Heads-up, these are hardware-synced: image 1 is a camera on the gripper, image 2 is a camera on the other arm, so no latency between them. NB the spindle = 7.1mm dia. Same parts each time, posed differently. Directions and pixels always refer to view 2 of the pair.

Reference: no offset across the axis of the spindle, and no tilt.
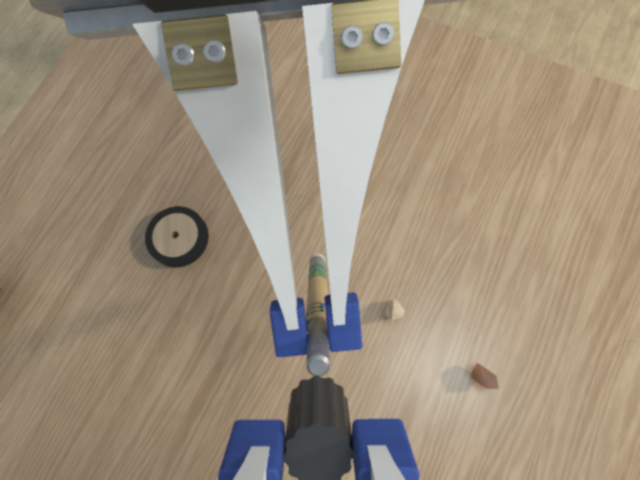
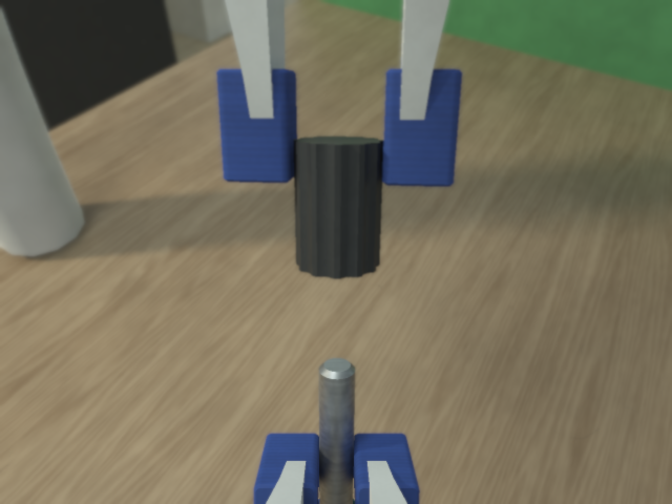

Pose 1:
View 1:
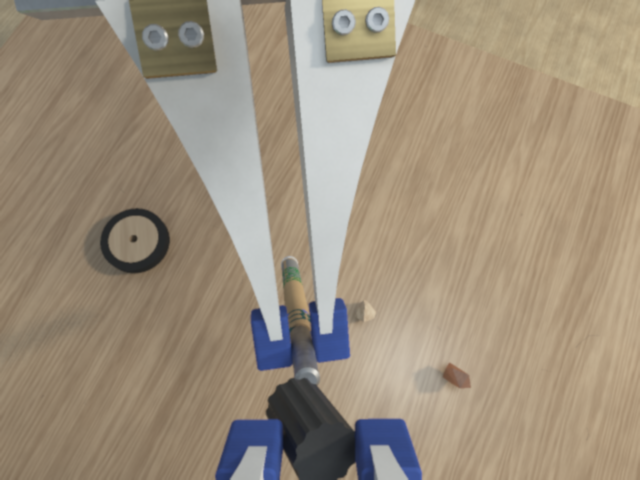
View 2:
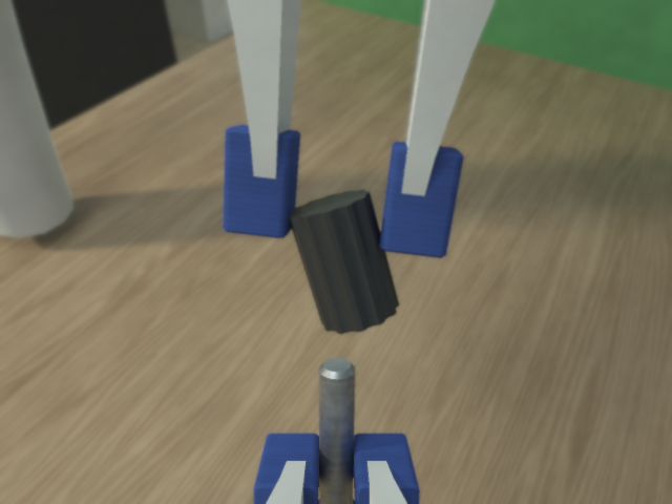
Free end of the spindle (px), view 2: [337, 364]
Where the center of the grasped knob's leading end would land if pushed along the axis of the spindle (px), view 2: [359, 363]

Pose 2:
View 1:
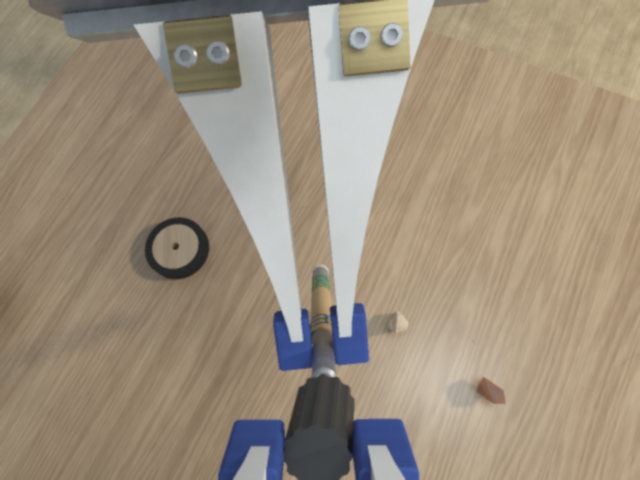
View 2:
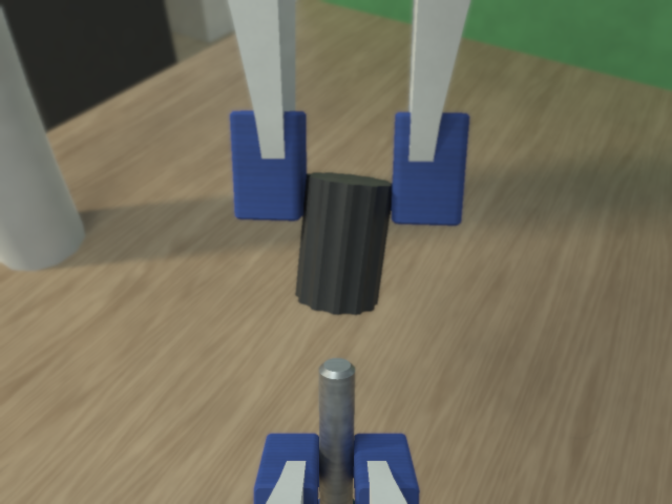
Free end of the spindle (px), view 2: [337, 364]
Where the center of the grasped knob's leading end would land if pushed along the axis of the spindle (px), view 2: [336, 368]

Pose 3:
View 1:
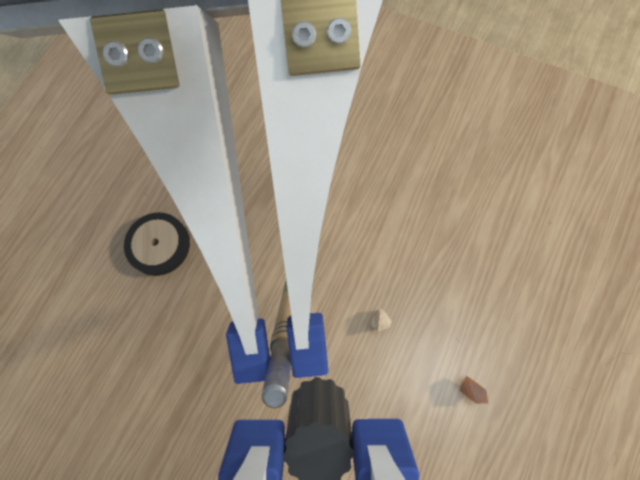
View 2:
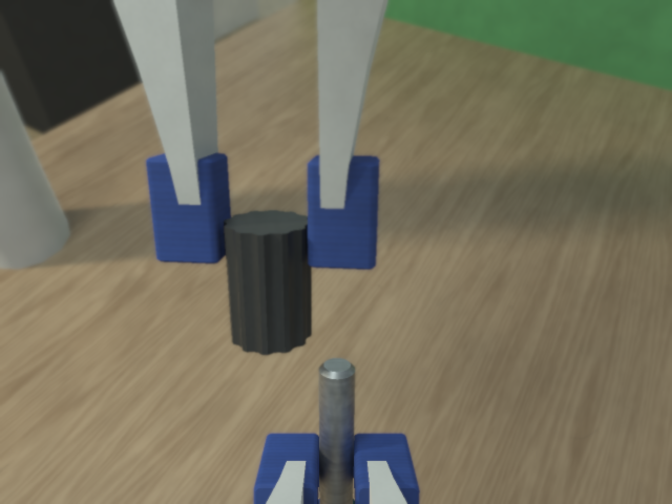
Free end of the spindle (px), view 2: [337, 364]
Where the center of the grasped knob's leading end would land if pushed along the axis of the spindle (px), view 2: [272, 366]

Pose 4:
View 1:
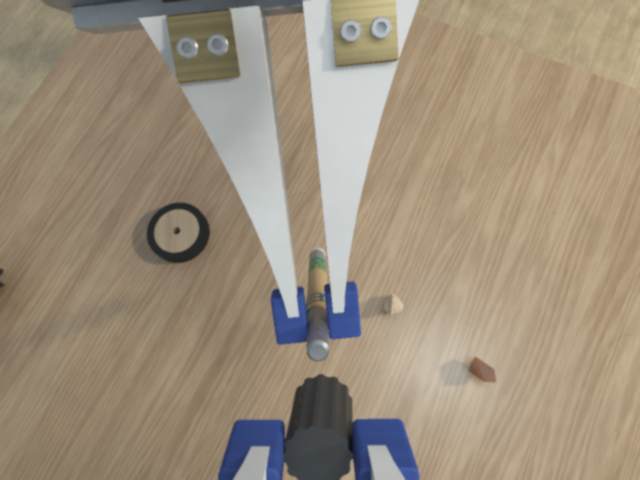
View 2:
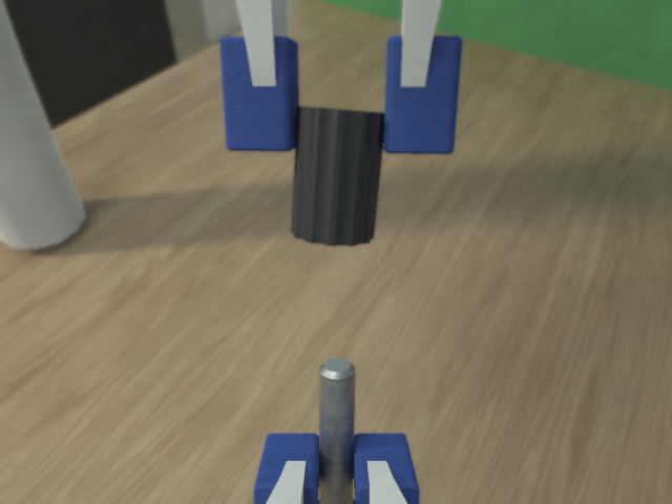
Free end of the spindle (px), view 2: [337, 364]
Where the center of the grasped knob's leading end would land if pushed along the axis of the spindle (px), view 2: [332, 358]
